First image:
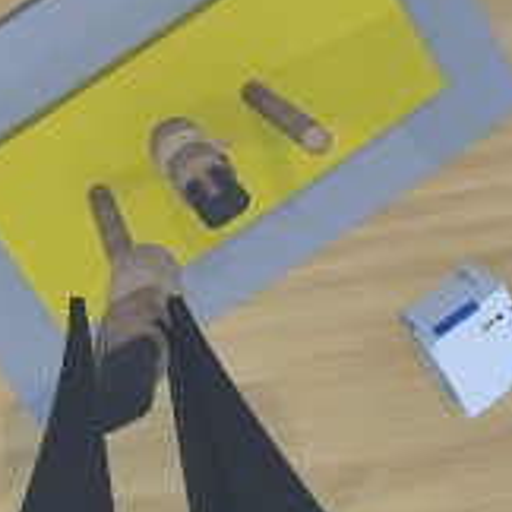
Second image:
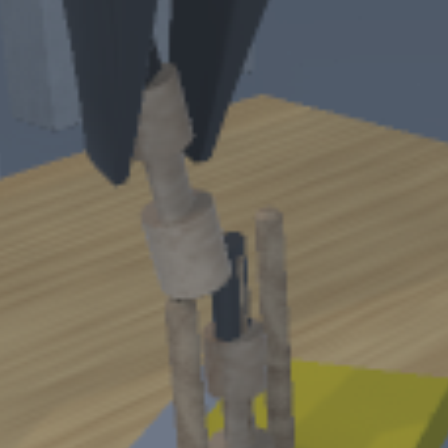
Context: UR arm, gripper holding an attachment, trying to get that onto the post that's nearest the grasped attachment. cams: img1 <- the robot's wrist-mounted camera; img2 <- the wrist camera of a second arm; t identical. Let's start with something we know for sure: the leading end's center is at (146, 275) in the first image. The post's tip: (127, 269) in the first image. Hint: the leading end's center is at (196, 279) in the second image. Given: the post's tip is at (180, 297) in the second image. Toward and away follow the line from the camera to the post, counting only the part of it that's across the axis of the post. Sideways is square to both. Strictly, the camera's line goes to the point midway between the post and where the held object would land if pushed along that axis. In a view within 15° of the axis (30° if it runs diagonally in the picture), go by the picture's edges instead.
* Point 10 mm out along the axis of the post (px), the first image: (134, 288)
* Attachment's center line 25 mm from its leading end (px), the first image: (135, 331)
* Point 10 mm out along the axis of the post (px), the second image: (175, 238)
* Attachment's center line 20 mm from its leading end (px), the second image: (165, 167)
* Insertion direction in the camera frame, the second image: [0.05, 0.93, 0.38]
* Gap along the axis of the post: 2.3 mm
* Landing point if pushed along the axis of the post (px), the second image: (197, 293)
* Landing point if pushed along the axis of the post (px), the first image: (145, 271)
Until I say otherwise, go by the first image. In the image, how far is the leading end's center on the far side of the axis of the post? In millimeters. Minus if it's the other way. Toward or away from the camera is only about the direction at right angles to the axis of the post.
+1.5
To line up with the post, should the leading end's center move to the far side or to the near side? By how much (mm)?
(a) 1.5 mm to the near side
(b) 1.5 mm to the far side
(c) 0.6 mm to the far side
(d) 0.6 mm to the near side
a
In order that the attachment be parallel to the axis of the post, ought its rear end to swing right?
Yes
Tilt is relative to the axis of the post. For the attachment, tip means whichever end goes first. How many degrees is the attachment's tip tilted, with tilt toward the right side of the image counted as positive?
11°
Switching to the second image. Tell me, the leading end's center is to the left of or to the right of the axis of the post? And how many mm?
2.8 mm right
